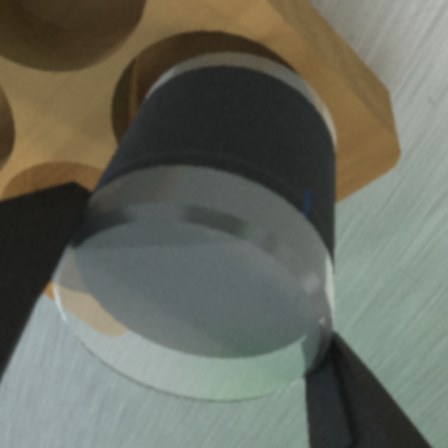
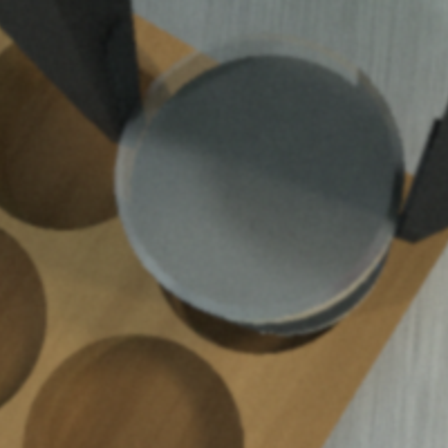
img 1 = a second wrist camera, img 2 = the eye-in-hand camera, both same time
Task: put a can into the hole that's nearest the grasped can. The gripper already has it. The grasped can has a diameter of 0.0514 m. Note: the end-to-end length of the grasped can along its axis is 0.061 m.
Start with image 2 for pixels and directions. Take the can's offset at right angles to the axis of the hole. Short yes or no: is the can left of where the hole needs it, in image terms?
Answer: No
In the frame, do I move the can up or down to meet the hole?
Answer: down
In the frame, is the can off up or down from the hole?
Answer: up
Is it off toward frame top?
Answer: Yes
